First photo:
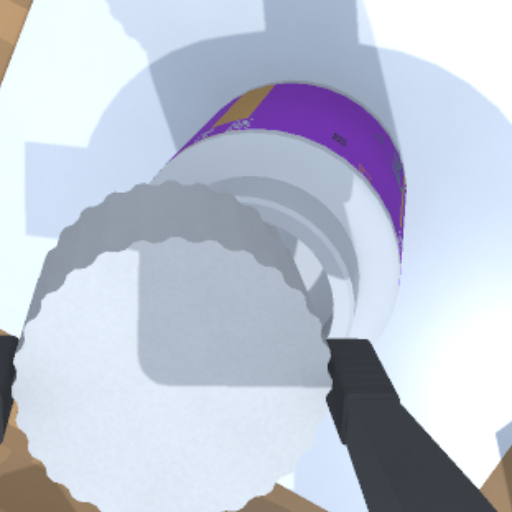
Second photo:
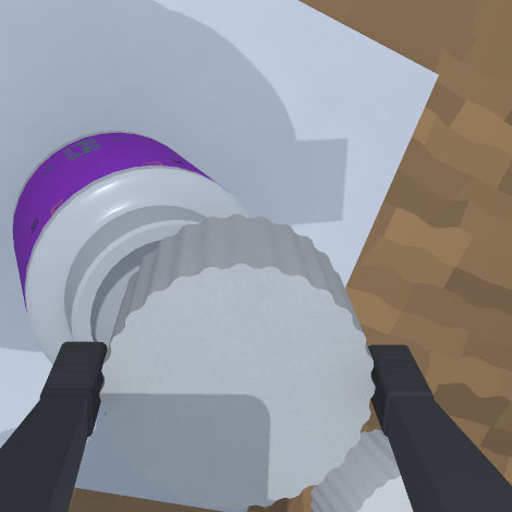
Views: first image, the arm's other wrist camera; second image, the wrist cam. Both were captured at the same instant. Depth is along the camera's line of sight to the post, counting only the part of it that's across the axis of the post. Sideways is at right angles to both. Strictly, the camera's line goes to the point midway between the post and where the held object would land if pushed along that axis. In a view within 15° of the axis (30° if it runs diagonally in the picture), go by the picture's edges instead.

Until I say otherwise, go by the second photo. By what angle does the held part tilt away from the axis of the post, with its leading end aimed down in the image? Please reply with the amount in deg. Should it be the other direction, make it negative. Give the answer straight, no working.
-1
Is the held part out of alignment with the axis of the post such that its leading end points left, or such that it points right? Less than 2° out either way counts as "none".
Right
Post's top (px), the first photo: (243, 302)
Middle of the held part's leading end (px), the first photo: (169, 307)
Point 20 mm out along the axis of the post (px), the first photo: (218, 357)
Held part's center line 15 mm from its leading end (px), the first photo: (172, 348)
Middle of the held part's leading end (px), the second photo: (235, 322)
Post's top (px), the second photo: (171, 313)
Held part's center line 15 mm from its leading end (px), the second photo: (237, 358)
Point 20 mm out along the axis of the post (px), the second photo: (198, 355)
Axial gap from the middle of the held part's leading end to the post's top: 7.1 mm
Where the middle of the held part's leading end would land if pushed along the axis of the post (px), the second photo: (225, 309)
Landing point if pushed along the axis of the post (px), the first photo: (180, 290)
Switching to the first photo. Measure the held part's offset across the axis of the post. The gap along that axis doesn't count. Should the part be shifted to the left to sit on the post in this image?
No
